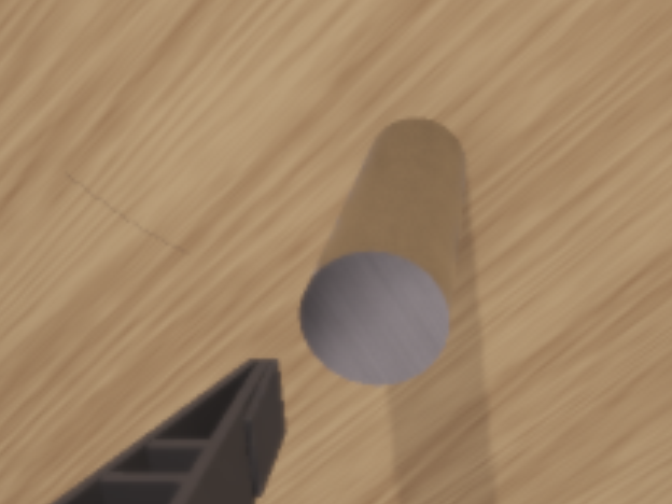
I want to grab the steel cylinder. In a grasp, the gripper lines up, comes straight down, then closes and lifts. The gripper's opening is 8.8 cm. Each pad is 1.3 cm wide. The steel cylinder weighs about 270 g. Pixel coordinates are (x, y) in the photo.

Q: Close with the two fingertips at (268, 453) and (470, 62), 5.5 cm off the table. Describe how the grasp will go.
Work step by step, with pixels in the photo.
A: Way in: clear.
The fingers overlap it by 2.4 cm from their tips.
Width at the pads: 2.4 cm
Once gripped, the pads press on it head-on.
Weight: about 270 g
Center of mass: (399, 227), 0.4 cm horizontally from the middle of where it's gripped
The pads can hold that.
Answer: It's held firmly, and lifts cleanly.
